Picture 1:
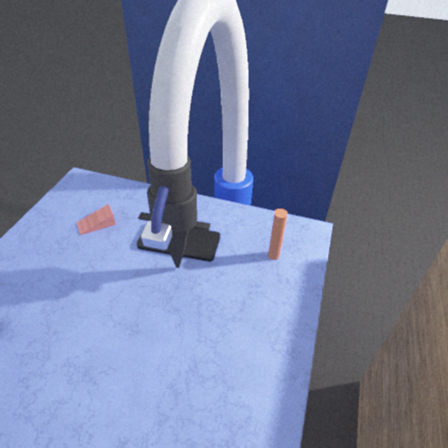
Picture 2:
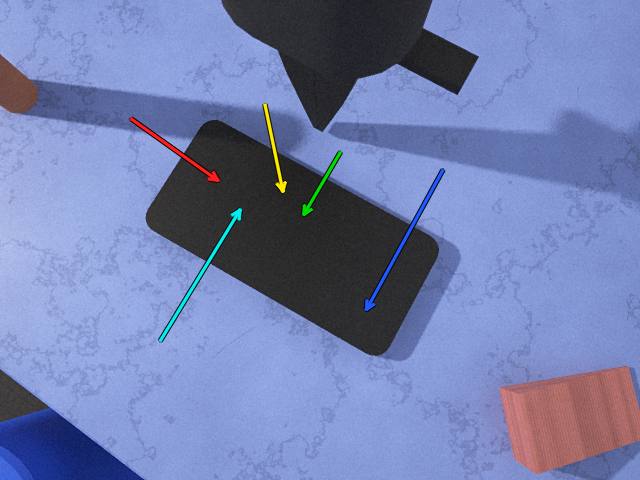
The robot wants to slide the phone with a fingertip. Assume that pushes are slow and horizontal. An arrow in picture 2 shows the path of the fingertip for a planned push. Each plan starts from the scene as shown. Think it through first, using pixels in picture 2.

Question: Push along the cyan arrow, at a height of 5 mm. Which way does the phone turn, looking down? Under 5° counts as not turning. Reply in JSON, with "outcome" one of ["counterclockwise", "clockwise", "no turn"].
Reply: Center of mass: (291, 234)
Path: (160, 340) to (239, 210)
Looking along the push, its line passes 33 mm left of the center of mass.
Pushing on the left turns it clockwise.
Answer: {"outcome": "clockwise"}

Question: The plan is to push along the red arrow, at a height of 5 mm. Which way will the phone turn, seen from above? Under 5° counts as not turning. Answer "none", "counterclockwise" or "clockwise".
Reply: Center of mass: (291, 234)
Path: (131, 118) to (217, 180)
Looking along the push, its line passes 1 mm left of the center of mass.
That leaves almost no lever to turn it.
Answer: none

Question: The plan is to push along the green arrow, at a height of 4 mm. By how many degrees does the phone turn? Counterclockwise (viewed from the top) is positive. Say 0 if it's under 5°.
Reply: Center of mass: (291, 234)
Path: (340, 152) to (303, 214)
The line of the push goes through the center of mass.
That leaves almost no lever to turn it.
Answer: 0
